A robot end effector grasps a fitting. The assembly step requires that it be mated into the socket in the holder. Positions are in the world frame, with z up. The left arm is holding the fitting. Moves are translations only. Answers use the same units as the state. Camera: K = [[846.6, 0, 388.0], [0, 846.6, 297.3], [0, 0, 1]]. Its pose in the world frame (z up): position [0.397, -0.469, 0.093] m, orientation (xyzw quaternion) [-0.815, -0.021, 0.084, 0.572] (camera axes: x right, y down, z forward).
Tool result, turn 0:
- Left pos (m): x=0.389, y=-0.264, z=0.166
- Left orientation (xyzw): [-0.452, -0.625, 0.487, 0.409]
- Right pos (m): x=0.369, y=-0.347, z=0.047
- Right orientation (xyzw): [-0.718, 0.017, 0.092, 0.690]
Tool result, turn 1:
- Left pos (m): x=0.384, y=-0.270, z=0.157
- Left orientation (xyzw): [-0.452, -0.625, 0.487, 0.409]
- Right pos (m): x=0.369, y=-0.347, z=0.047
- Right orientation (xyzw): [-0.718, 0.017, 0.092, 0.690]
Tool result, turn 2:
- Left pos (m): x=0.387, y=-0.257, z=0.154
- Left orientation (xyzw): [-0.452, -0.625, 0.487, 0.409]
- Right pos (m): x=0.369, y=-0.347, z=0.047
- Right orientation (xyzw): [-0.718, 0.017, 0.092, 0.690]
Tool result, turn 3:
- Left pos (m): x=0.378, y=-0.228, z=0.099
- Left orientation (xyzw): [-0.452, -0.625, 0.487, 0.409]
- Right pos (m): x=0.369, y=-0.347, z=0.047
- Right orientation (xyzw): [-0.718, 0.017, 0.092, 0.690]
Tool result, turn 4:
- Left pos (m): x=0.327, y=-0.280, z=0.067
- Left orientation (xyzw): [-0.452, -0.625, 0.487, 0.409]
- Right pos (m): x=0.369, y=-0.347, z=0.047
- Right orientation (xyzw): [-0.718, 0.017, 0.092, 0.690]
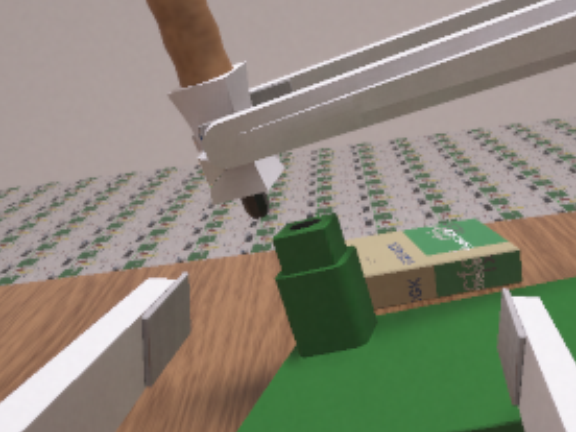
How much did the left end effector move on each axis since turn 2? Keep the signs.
x=-0.060, y=-0.023, z=-0.087

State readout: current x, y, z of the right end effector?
x=0.369, y=-0.347, z=0.047
